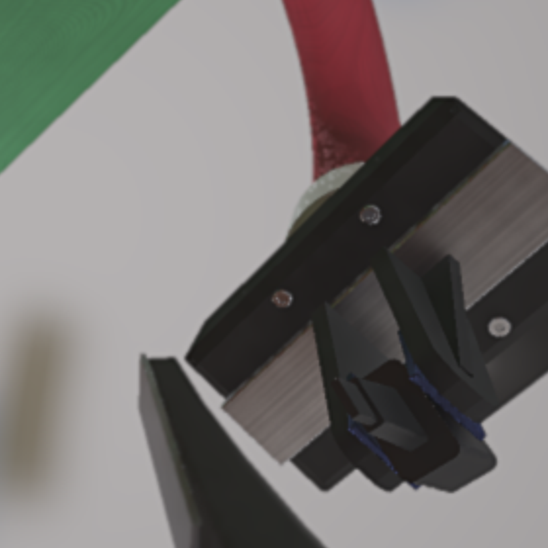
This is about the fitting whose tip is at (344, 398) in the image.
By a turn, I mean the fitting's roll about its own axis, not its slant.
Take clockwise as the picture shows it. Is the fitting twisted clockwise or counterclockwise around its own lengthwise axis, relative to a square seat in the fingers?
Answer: clockwise
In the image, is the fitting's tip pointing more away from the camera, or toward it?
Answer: toward
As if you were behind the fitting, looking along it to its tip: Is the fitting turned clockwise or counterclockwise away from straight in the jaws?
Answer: counterclockwise
